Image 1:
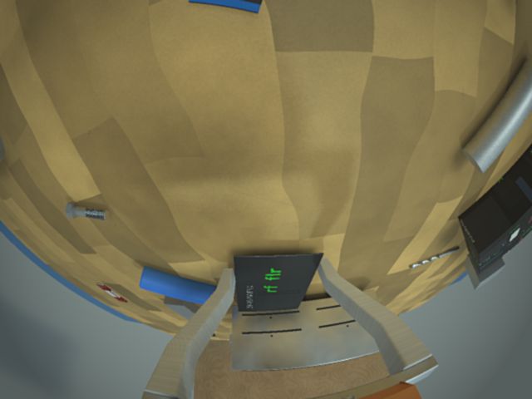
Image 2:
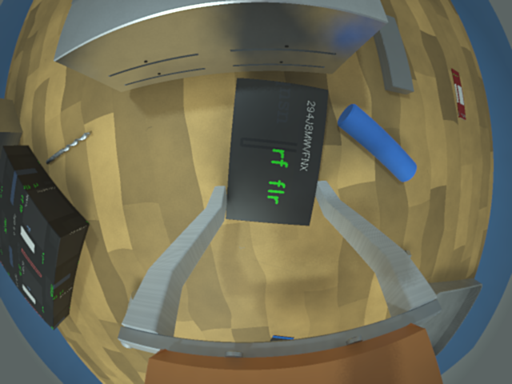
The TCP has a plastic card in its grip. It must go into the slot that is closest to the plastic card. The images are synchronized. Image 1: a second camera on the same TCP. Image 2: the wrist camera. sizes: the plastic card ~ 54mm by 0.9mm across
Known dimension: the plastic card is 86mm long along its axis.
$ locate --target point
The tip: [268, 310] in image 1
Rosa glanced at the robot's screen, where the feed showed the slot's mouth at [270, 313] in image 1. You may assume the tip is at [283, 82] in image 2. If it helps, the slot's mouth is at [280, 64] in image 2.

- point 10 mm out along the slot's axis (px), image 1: [270, 311]
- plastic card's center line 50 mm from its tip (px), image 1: [274, 284]
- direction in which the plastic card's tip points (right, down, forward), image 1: [-0.07, 0.79, 0.61]
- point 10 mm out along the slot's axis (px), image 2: [281, 79]
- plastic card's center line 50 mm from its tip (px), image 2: [275, 166]
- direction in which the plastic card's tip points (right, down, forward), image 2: [0.10, -0.96, -0.27]
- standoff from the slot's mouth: 11.7 mm
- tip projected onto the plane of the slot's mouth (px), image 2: [282, 64]
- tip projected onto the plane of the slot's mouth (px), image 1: [269, 313]

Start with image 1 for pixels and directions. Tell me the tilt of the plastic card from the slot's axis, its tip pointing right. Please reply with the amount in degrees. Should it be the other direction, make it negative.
-8

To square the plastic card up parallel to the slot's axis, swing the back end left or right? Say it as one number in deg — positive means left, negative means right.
8

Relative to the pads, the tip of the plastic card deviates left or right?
left

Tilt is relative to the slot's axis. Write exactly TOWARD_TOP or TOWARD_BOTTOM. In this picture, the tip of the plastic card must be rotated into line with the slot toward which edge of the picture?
TOWARD_TOP
